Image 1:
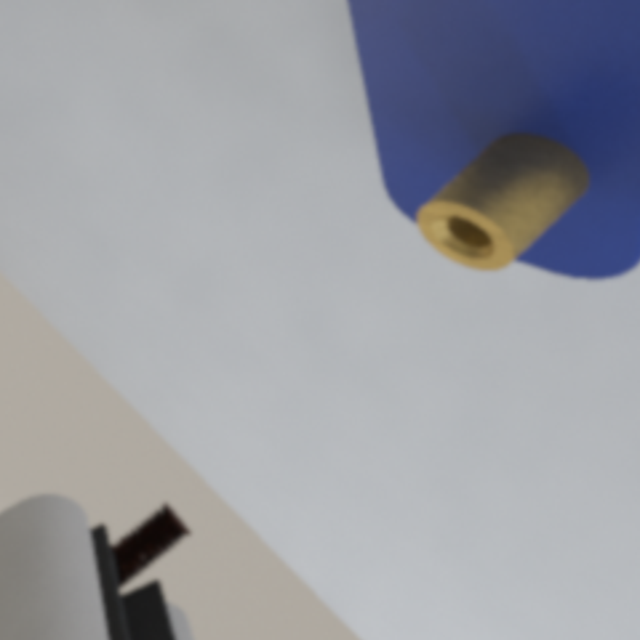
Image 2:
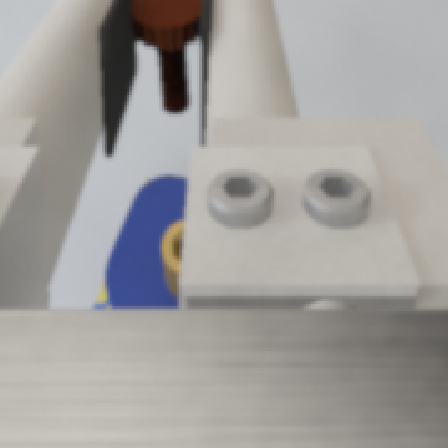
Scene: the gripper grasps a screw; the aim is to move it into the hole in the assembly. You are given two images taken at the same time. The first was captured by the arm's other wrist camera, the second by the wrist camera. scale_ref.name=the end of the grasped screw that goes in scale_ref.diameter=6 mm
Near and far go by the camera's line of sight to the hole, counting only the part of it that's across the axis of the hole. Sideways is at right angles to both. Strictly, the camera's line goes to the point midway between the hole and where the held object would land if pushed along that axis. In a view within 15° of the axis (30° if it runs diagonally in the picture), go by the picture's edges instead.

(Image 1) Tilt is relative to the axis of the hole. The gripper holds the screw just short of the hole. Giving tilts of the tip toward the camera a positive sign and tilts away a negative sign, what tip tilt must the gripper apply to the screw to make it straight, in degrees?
-7°
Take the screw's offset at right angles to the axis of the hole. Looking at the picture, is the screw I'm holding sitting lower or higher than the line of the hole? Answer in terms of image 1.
lower
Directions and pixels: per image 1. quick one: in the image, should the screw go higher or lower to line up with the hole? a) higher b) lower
a
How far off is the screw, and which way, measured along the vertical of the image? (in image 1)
1.2 mm toward the bottom
